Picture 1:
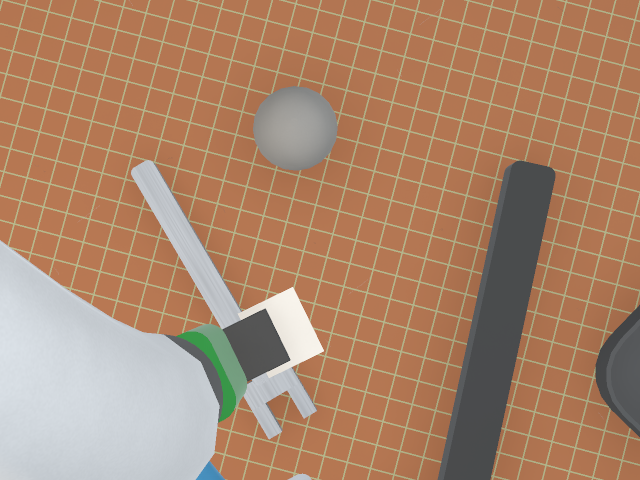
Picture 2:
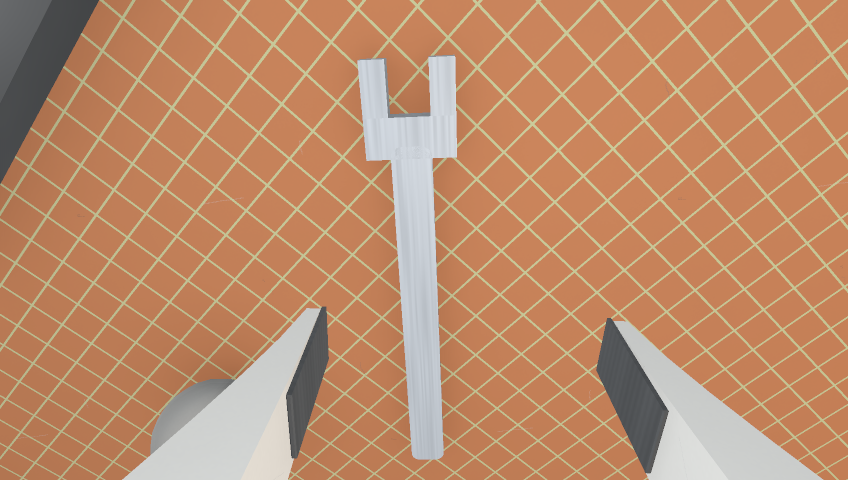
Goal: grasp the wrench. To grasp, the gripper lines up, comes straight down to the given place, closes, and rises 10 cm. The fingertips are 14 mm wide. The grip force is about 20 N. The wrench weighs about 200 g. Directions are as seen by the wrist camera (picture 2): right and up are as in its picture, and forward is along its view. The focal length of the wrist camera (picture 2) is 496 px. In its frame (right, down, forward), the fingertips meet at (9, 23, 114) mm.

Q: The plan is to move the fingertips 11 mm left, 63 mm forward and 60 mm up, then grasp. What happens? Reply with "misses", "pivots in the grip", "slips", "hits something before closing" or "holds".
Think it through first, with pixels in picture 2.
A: Open fingertips: (331, 133) and (507, 140)
Their height above the table: 4 mm
Way in: clear.
The fingers overlap it by 4 mm from their tips.
Width at the pads: 32 mm
Once gripped, the pads press on it head-on.
Weight: about 200 g
Center of mass: (418, 270), 53 mm horizontally from the middle of where it's gripped
The pads can hold that.
Answer: holds

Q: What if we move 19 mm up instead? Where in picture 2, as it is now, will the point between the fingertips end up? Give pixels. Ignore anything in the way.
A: (464, 254)

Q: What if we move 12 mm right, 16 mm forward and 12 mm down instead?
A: (506, 371)

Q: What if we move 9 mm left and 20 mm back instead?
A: (423, 359)

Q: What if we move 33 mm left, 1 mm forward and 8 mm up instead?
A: (319, 305)
